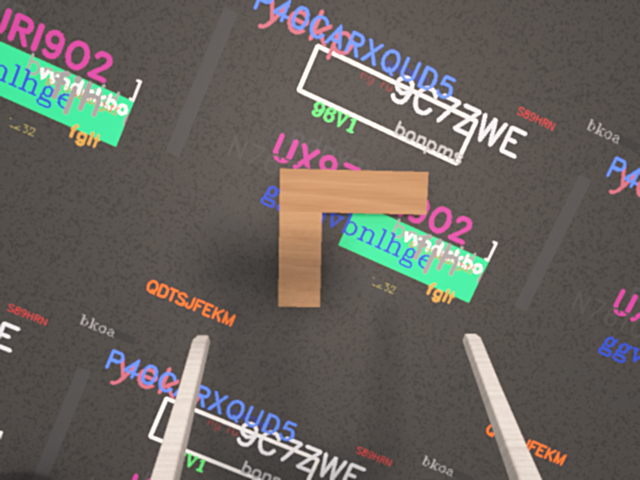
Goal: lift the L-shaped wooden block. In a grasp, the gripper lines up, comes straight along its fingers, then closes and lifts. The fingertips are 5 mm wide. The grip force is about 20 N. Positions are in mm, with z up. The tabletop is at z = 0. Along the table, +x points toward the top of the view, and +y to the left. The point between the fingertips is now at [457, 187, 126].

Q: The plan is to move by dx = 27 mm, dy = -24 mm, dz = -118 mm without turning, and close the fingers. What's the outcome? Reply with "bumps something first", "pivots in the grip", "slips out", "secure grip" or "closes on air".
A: bumps something first

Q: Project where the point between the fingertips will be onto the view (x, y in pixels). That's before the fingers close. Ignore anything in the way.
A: [362, 233]

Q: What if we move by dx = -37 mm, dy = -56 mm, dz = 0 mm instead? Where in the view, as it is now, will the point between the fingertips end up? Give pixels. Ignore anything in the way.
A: [494, 438]

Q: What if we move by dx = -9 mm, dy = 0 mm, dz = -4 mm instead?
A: [336, 360]
